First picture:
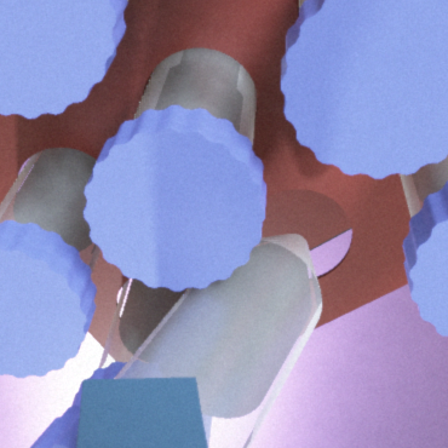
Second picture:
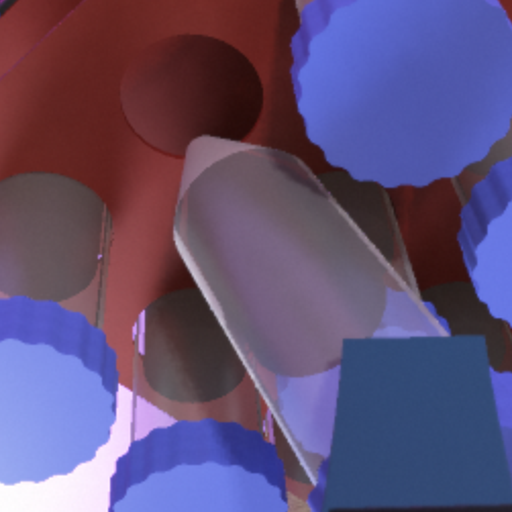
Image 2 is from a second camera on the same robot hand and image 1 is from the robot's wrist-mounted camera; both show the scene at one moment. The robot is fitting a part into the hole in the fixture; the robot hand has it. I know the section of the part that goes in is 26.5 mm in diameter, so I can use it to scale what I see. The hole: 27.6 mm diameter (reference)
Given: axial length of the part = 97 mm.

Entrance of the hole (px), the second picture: (192, 99)
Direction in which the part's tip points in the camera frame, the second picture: [-0.47, -0.53, 0.70]
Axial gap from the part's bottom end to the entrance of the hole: 12.2 mm
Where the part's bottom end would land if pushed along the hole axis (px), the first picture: (294, 221)
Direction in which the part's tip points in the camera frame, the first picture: [0.45, -0.50, 0.74]
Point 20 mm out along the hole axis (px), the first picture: (297, 280)

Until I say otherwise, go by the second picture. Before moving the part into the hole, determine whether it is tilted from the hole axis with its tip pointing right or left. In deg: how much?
Left, 17.6°

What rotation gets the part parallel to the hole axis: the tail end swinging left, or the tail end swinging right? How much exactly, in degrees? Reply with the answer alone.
Left, 17.6°
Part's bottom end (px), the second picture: (203, 151)
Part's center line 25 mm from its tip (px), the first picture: (260, 296)
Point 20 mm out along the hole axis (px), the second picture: (194, 151)
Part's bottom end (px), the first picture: (294, 245)

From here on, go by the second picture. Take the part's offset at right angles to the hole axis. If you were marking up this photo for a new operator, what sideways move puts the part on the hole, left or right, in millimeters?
Left, 1.5 mm

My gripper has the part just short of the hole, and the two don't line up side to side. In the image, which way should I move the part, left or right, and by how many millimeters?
Left, 1.5 mm
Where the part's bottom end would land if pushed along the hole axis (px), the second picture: (201, 120)
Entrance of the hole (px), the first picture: (296, 237)

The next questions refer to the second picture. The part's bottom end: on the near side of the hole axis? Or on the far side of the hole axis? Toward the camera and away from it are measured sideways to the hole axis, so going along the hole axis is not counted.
Far side
